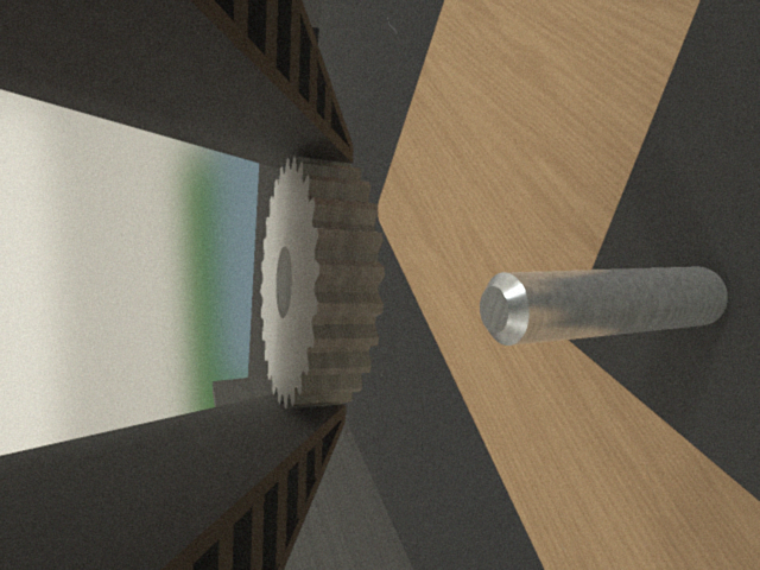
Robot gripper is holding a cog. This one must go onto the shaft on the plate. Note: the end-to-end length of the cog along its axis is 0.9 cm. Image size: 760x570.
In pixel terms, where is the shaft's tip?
(493,309)
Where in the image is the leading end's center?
(336,283)
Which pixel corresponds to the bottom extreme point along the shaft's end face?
(494,333)
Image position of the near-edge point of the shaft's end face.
(508,309)
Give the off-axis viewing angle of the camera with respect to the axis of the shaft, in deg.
53
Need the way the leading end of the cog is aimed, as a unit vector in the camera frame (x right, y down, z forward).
[0.91, 0.03, 0.40]
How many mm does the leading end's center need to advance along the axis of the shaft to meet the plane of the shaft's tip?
19 mm
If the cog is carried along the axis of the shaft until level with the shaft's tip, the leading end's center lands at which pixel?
(432,280)
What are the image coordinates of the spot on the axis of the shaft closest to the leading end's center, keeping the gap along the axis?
(380,317)
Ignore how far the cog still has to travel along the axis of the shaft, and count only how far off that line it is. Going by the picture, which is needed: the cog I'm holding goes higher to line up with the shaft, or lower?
lower
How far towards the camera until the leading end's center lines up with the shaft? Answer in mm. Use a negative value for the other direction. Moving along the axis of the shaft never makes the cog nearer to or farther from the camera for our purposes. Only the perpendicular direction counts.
18
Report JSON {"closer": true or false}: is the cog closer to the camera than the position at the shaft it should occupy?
{"closer": false}
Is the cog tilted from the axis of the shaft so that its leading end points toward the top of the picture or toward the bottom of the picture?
down
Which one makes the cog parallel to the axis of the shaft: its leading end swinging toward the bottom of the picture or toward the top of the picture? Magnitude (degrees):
3° up
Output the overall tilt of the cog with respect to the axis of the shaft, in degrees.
3
